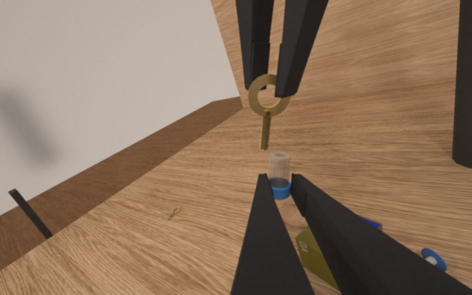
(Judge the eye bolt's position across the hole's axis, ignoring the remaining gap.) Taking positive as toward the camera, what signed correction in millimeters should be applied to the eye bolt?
+6.0 mm
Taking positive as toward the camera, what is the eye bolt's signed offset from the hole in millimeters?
-6.0 mm
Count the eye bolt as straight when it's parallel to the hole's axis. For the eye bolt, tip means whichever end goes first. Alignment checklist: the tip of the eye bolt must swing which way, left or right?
right
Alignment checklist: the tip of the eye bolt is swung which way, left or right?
left
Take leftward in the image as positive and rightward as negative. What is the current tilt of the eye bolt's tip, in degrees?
2.6°
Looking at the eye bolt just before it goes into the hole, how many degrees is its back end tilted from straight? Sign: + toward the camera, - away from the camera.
+4.4°
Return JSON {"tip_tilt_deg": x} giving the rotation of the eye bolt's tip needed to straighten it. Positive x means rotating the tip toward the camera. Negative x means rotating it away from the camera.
{"tip_tilt_deg": 4.4}
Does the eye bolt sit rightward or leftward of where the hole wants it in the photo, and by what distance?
Leftward, 9.2 mm
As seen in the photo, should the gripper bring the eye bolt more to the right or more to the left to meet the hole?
It should bring it more to the right.
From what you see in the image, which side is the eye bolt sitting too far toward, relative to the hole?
The left
